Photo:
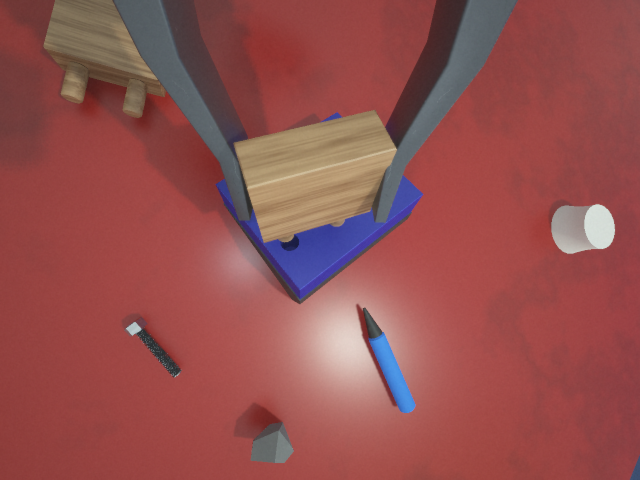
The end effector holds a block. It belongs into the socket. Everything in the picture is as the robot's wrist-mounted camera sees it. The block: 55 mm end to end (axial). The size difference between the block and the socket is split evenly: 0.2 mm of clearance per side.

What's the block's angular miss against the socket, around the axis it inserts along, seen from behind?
20 degrees clockwise

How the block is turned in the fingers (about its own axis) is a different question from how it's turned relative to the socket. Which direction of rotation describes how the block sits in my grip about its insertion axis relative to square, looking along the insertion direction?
Counterclockwise

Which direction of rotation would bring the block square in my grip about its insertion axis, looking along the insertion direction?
Clockwise

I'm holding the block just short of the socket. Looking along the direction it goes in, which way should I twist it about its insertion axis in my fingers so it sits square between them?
Clockwise
